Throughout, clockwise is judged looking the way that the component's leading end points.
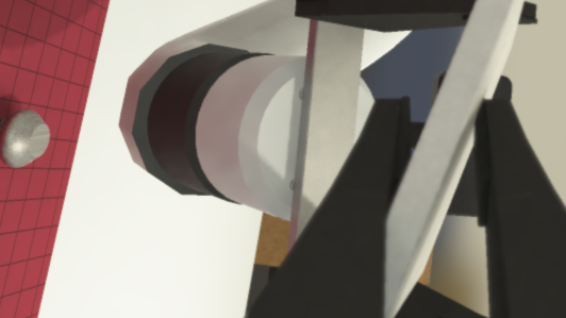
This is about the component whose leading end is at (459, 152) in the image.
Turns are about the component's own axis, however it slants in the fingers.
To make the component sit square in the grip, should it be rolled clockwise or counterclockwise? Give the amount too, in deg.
22° counterclockwise
